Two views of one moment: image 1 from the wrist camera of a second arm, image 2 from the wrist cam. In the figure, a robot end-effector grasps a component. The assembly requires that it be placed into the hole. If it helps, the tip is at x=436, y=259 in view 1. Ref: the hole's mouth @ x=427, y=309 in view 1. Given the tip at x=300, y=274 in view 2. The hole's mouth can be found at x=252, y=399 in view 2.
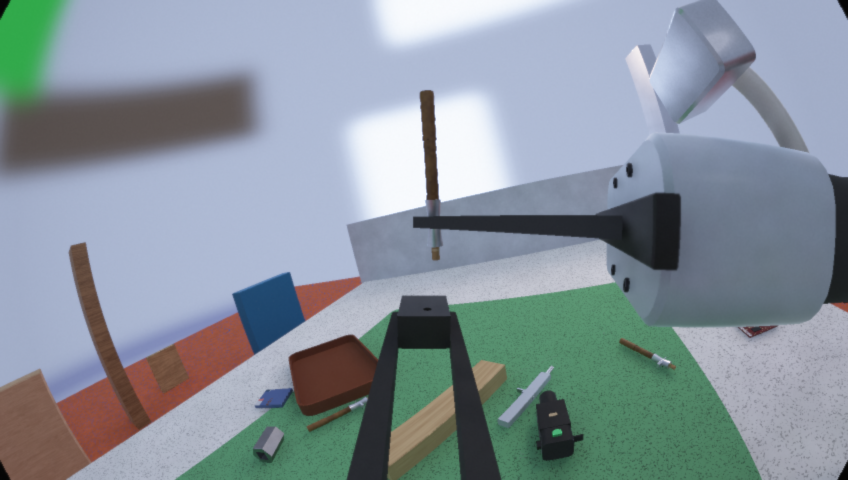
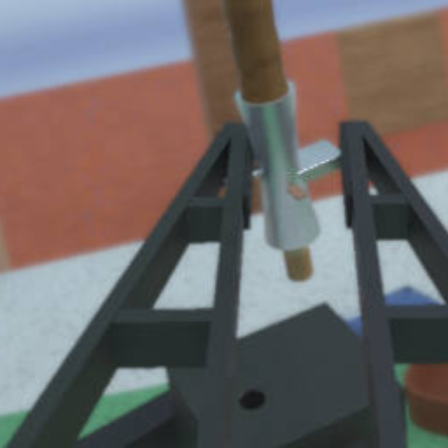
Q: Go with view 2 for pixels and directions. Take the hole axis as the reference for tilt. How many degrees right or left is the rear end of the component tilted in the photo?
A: 5° left.
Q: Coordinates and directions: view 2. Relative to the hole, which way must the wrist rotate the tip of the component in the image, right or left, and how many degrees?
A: Left, 5 degrees
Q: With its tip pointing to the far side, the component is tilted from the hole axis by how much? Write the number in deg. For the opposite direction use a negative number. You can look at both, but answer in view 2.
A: -1
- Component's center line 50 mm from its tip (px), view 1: x=430, y=148
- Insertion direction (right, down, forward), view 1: [0.00, 0.99, 0.13]
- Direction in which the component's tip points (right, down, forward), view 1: [0.06, 0.98, 0.20]
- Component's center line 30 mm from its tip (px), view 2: x=261, y=73
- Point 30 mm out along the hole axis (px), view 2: x=230, y=225
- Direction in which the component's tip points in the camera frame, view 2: [0.16, 0.89, 0.42]
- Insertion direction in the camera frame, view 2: [0.07, 0.89, 0.44]
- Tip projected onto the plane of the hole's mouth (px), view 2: x=311, y=395
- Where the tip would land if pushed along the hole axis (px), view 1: x=435, y=303
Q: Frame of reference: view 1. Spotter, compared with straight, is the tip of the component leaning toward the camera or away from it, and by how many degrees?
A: Away from the camera, 4°
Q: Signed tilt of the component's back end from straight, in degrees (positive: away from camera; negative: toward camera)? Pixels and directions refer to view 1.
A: -4°
